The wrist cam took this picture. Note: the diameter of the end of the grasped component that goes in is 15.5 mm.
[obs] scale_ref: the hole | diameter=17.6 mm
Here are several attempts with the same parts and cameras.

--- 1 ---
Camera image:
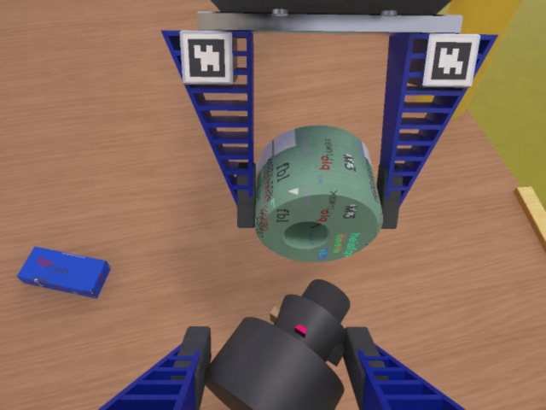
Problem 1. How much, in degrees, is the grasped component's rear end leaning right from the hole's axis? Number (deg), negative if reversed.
-35
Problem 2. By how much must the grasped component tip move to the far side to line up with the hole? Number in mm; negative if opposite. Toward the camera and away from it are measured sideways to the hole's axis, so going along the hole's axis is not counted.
8

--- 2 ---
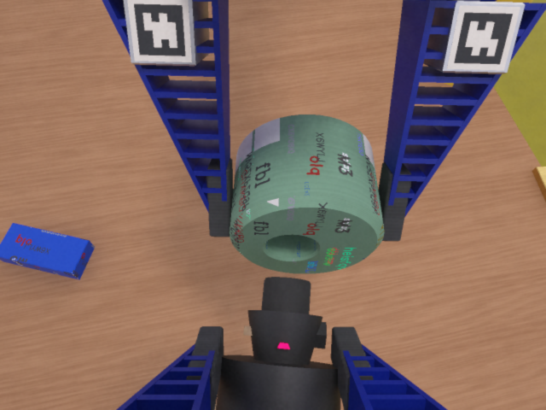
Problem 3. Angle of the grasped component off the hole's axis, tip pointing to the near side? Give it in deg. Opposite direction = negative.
16
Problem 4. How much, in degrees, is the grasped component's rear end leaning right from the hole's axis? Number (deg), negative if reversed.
-4
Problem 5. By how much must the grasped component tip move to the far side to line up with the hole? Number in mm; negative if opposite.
-3

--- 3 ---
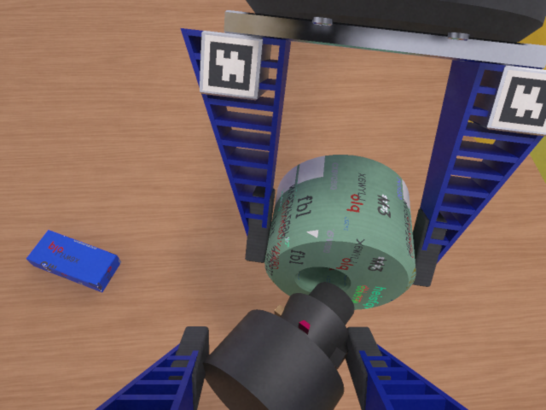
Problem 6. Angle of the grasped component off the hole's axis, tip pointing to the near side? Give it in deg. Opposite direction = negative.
-7
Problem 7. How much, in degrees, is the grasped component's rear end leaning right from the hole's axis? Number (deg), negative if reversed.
-30
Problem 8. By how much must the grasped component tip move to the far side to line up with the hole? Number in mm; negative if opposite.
-3

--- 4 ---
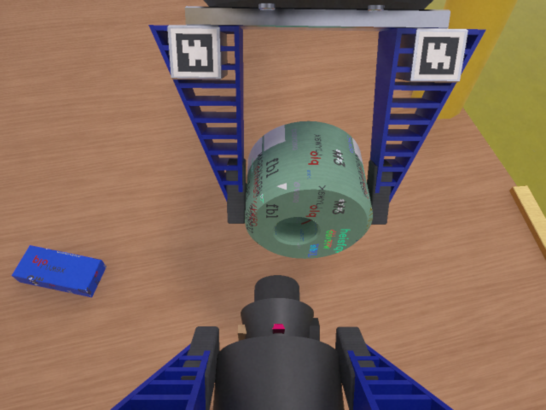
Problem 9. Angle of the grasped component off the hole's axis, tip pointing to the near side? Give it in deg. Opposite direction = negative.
0
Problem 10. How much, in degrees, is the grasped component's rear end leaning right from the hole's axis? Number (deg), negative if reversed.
0
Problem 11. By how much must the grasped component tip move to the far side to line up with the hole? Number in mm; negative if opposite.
7

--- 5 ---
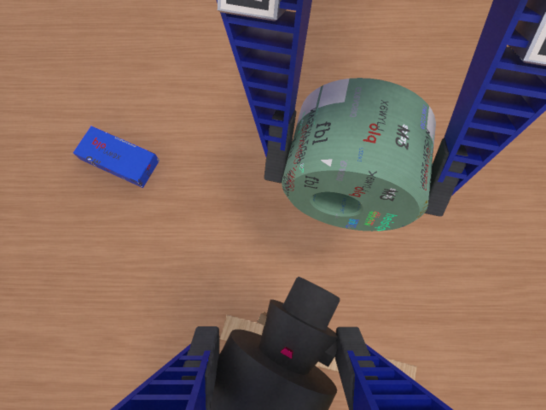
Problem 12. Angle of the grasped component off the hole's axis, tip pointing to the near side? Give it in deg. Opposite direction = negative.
16
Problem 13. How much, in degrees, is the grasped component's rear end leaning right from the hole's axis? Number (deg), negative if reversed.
-15
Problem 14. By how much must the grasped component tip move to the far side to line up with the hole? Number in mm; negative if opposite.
4

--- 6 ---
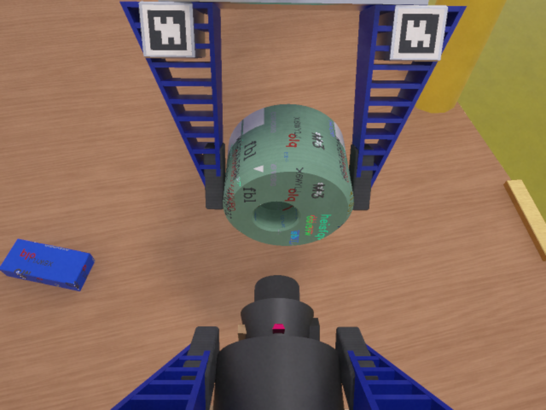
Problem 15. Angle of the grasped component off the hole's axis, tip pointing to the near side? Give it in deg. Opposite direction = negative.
0
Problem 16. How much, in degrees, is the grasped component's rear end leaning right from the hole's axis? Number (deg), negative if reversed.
0
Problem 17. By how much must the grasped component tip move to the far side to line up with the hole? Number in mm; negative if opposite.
0

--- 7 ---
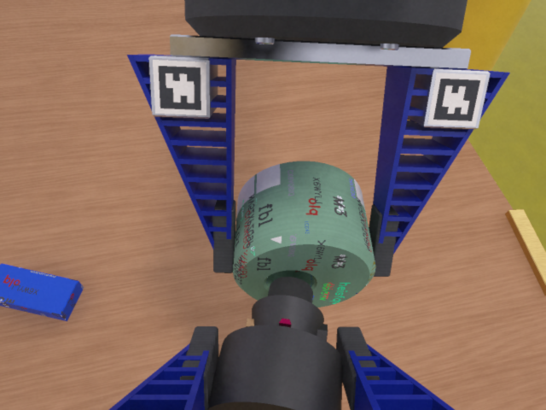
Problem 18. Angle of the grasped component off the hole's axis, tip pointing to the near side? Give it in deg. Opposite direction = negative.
-7
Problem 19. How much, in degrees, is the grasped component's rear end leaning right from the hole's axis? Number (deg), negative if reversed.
-9
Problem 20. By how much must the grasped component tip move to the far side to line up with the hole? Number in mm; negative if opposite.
2

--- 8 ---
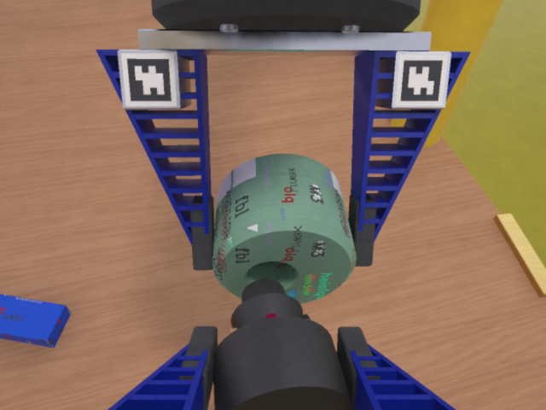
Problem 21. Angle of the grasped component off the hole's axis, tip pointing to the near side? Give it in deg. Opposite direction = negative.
-10
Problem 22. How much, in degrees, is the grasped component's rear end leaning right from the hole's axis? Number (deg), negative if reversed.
6
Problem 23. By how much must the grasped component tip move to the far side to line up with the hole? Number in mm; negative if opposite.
-3
